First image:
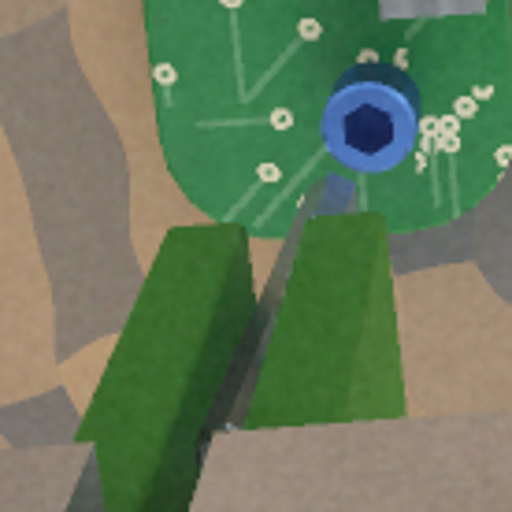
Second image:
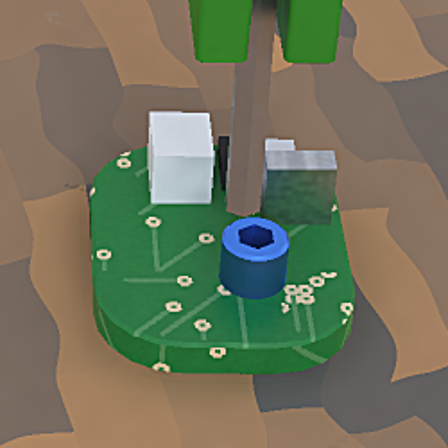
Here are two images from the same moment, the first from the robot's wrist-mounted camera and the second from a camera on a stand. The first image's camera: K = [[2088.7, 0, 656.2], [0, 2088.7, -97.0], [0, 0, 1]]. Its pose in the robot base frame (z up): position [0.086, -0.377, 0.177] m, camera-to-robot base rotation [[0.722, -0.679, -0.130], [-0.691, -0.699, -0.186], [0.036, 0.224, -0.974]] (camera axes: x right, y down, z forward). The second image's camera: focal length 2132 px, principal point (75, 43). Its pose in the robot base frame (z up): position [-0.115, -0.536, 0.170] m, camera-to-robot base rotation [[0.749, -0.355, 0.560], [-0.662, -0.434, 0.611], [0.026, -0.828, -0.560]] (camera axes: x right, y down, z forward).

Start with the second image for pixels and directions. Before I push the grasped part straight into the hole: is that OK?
Not yet. Tilt the grasped part's tail end 3° closer to the camera, pivoting on its tip. Shift the grasped part 1.9 mm right and 3.5 mm farther from the camera. Then guide it straight in.
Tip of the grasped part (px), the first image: (334, 197)
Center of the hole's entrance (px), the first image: (368, 129)
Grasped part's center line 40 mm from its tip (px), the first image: (254, 396)
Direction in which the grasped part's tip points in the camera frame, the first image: [-0.03, -0.17, 0.99]
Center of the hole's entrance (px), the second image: (256, 236)
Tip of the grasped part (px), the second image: (242, 207)
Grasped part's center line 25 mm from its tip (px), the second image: (256, 19)
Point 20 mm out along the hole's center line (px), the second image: (269, 98)
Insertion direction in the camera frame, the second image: [-0.03, 0.83, 0.56]
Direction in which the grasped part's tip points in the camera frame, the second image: [-0.02, 0.86, 0.51]
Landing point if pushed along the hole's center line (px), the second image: (238, 253)
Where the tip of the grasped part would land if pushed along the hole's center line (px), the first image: (343, 167)

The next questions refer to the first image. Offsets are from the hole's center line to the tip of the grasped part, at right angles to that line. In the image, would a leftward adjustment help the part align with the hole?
No

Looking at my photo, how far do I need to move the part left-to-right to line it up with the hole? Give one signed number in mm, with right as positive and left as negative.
+1.1 mm

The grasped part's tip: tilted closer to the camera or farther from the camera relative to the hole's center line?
Farther

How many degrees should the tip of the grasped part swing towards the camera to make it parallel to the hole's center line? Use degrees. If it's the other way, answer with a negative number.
3
